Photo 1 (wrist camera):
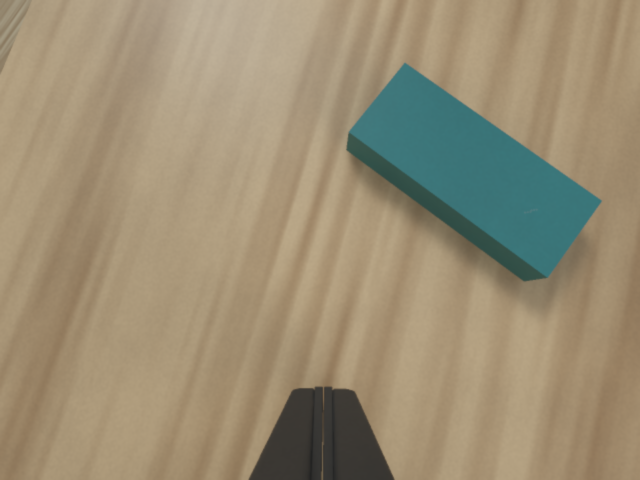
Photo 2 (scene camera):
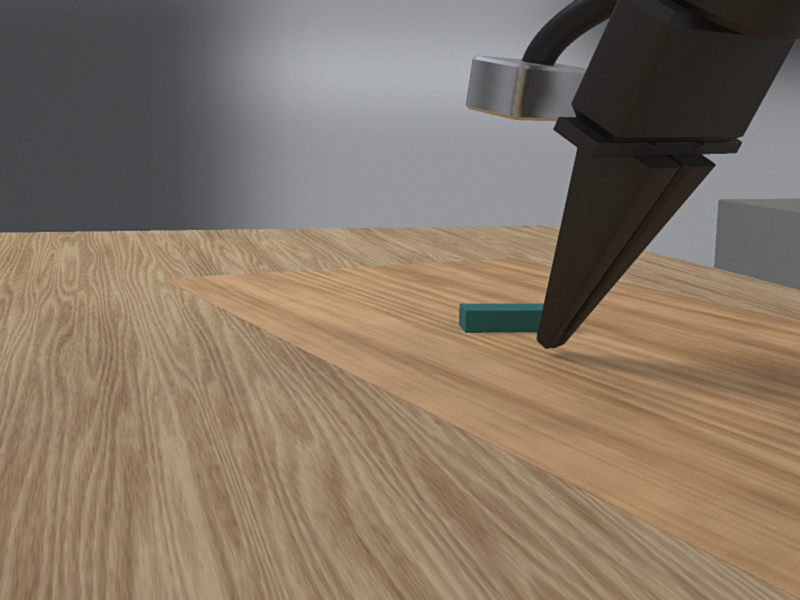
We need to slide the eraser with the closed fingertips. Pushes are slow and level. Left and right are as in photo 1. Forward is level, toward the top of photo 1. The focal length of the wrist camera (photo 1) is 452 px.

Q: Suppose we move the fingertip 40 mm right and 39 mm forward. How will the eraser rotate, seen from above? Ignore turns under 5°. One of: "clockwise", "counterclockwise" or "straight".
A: counterclockwise

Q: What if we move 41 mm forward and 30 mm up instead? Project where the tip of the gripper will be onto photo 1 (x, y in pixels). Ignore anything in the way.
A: (322, 164)
